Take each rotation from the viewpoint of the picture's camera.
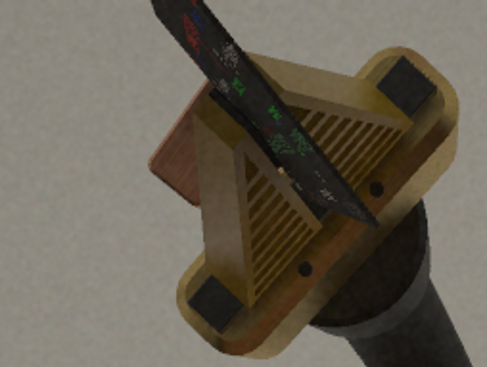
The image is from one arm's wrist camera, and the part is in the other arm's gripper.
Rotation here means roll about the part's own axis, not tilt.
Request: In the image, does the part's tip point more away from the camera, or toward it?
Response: Toward
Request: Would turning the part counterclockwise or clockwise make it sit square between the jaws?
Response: Counterclockwise
